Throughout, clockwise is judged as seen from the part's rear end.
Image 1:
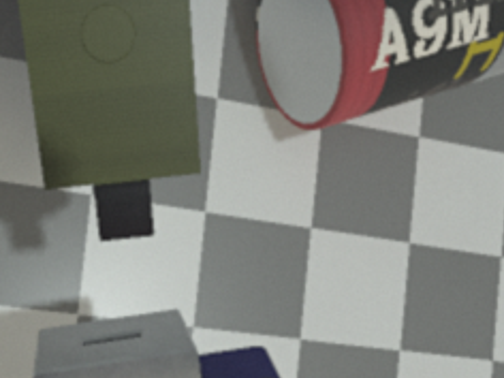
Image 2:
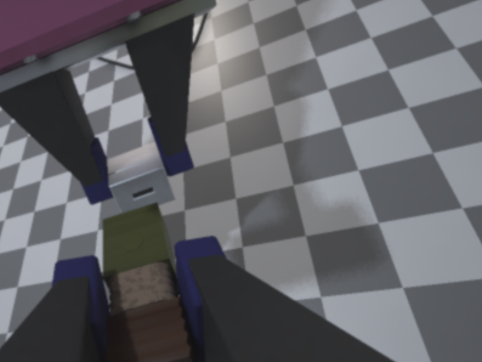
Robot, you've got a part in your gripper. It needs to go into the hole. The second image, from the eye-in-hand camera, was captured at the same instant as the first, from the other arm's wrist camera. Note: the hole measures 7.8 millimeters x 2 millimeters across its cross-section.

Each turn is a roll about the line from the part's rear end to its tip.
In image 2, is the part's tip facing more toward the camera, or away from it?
away
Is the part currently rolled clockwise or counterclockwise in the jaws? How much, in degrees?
12° counterclockwise
